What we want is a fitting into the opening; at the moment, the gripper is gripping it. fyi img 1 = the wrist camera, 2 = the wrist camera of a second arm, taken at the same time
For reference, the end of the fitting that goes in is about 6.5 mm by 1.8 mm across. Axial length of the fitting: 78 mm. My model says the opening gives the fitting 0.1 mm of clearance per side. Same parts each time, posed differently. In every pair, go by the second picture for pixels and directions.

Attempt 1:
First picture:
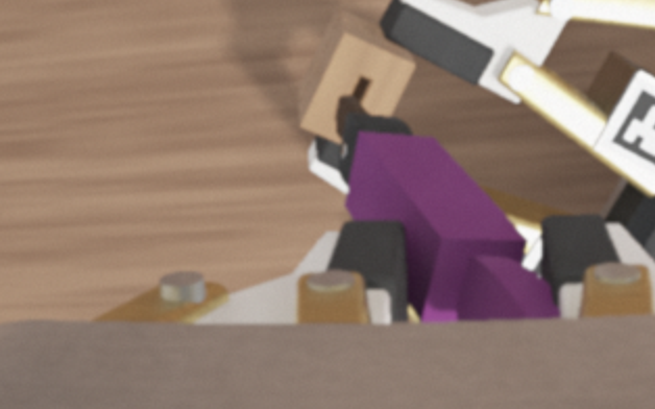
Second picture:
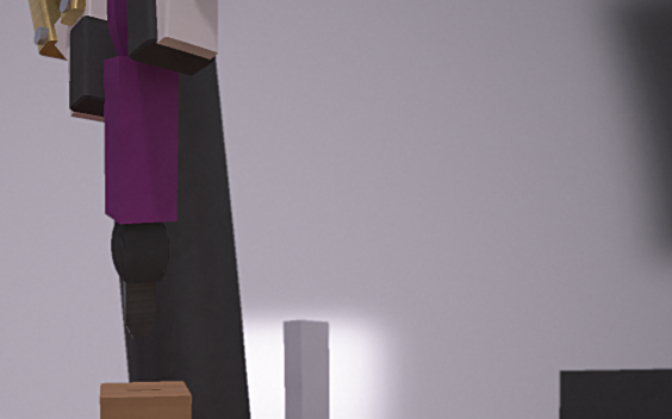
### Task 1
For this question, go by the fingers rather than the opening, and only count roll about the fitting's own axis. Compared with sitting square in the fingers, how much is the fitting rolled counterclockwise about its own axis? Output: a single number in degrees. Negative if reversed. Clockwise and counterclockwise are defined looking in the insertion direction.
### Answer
-16
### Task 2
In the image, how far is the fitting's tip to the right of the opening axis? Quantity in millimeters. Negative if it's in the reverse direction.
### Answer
-0.8
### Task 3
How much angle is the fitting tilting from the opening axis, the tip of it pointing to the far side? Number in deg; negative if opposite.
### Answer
14
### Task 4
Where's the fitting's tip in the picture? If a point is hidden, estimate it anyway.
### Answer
(139, 336)

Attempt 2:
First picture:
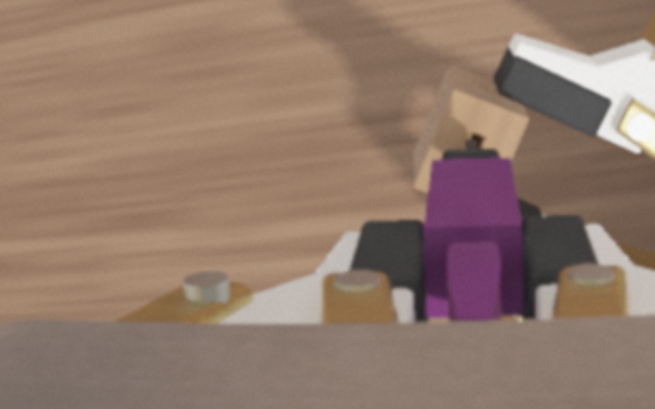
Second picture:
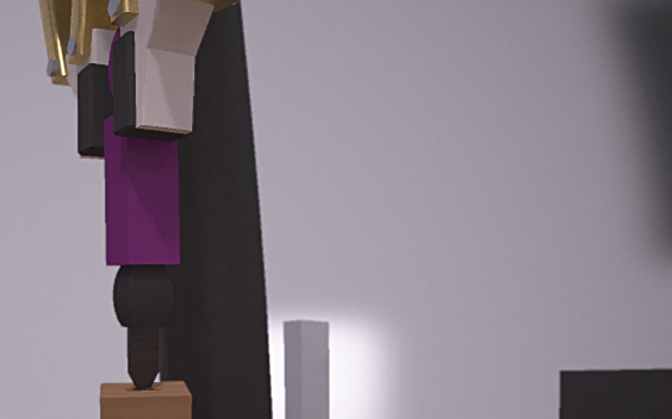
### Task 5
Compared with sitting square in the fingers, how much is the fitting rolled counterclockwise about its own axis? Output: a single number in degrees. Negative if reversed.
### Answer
0
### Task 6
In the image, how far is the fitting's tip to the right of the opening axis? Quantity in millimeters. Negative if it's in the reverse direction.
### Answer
0.0
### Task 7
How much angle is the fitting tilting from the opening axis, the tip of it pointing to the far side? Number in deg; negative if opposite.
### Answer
-3
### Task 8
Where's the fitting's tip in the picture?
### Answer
(143, 388)

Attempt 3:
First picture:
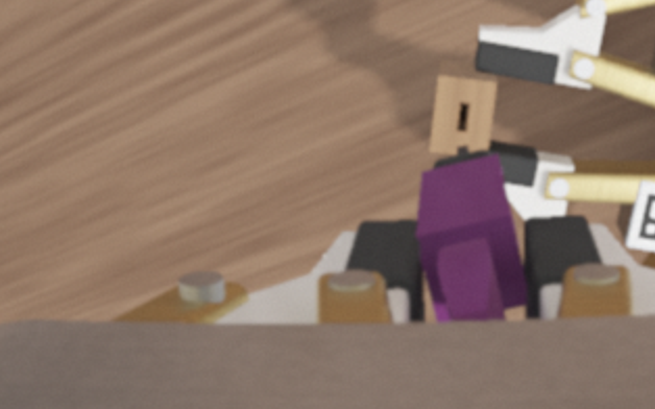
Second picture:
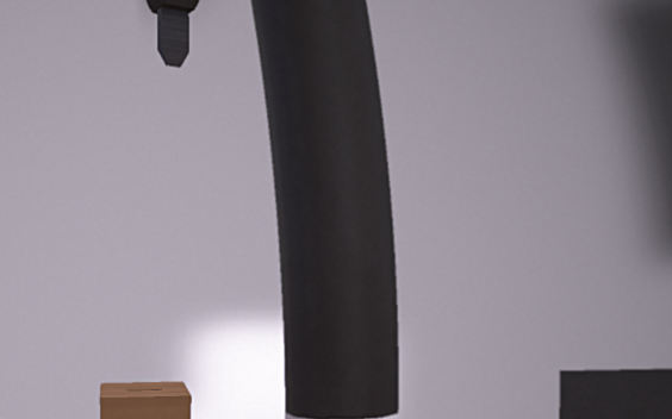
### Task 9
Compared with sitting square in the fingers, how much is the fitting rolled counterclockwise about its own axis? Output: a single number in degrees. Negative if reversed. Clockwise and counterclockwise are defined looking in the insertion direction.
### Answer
12
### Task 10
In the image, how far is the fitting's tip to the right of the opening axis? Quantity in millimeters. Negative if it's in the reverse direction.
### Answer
7.0
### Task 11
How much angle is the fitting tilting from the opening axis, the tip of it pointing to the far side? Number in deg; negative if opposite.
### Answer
0
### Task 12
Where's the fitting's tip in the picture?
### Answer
(173, 66)
